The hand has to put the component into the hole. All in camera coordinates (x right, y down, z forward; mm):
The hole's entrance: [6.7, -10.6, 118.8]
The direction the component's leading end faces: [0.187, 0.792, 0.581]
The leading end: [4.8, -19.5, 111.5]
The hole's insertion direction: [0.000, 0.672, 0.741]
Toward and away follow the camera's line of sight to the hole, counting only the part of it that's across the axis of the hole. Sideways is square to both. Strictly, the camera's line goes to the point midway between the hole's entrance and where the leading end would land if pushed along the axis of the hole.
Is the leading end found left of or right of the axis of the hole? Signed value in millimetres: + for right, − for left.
-2.0
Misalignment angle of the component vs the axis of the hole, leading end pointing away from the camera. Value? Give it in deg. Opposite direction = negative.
-11
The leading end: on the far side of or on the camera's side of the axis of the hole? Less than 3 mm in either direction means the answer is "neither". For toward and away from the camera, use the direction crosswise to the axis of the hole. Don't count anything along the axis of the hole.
neither
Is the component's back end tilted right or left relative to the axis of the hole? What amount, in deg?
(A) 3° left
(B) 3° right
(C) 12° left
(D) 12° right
C
